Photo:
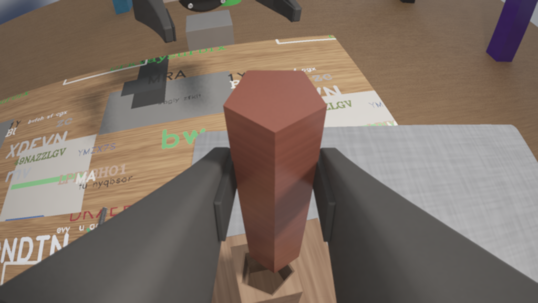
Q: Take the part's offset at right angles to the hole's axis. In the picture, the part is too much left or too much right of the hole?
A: Too much right

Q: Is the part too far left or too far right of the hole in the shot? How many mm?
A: Right, 5.5 mm

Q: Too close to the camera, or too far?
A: Too far.

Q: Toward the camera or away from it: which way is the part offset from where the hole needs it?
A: Away

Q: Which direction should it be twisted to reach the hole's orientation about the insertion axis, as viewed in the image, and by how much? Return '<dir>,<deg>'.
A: counterclockwise,13.7
